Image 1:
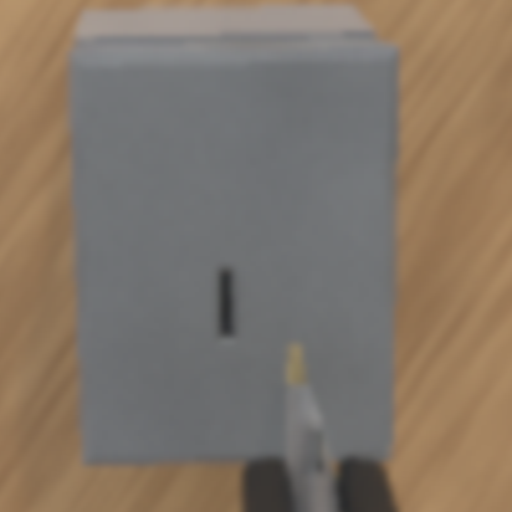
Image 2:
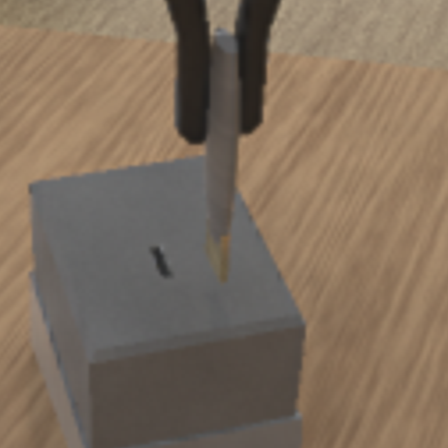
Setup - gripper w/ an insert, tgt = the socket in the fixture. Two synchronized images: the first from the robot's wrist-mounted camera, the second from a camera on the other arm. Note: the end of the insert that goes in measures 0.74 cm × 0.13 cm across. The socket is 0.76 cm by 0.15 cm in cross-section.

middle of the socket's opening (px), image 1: [227, 304]
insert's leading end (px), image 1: [294, 375]
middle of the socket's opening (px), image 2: [161, 261]
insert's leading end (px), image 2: [216, 267]
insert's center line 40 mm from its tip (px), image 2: [224, 69]
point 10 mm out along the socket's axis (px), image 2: [162, 213]
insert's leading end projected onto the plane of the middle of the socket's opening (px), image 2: [215, 282]
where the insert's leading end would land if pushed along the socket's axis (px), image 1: [291, 366]
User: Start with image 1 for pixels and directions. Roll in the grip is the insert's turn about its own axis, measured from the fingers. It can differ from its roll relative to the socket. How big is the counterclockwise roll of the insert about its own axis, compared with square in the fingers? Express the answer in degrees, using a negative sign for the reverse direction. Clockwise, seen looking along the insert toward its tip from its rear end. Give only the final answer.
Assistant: 2.2
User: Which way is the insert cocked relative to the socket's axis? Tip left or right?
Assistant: right
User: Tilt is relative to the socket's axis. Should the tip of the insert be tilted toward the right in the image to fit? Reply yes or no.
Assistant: no
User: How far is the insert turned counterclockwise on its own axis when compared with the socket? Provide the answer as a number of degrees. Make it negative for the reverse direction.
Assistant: 2.3
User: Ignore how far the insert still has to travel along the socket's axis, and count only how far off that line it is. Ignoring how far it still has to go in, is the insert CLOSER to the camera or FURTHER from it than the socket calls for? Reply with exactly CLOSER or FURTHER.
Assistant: FURTHER
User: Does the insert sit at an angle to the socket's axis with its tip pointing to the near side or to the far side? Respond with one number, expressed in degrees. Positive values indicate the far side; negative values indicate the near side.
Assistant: -4.2
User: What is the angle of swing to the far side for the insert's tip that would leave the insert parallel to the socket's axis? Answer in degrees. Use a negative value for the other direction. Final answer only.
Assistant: 4.2
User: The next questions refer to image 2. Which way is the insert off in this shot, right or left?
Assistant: It's off to the right.
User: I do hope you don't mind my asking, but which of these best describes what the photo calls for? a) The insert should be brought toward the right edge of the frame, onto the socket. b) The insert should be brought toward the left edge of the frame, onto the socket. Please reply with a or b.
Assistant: b
